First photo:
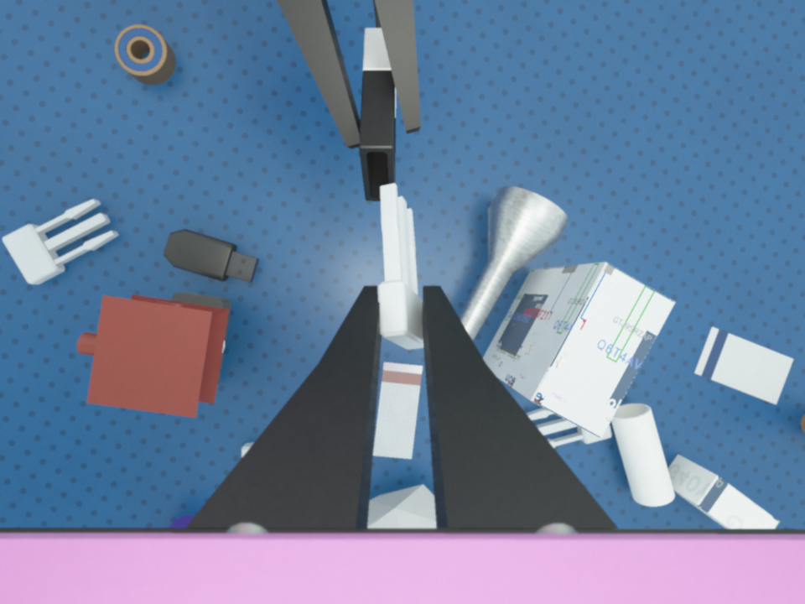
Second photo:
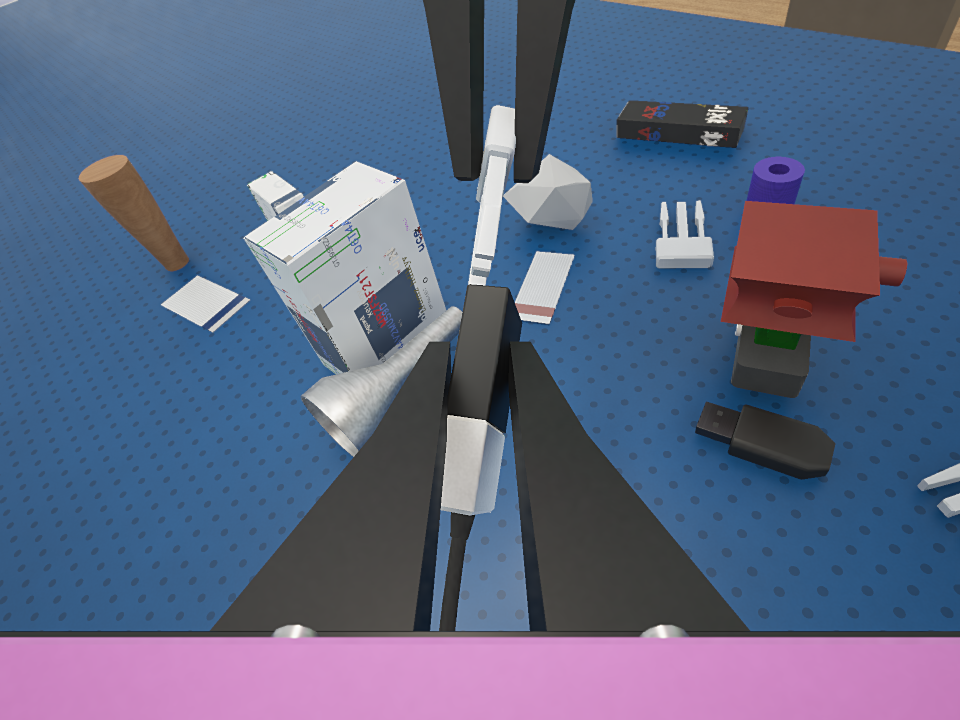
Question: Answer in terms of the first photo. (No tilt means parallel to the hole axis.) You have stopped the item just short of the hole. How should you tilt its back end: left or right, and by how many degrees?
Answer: Left, 4°
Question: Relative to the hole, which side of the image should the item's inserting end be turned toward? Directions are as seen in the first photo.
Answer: Right
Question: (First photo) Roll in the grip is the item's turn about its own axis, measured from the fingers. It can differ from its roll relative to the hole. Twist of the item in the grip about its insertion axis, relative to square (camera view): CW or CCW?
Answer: CCW
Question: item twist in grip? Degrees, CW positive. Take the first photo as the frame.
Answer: -17°
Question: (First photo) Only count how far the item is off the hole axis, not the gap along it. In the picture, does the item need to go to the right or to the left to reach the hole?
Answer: It needs to go to the left.
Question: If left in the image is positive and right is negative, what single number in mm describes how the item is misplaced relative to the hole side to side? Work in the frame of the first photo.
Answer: -5.8 mm
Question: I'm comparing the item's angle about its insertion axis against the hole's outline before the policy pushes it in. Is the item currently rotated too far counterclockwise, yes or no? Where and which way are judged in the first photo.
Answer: Yes.
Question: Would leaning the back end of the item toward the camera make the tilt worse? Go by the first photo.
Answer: No
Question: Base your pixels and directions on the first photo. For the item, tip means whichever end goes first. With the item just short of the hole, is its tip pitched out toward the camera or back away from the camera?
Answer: Out toward the camera
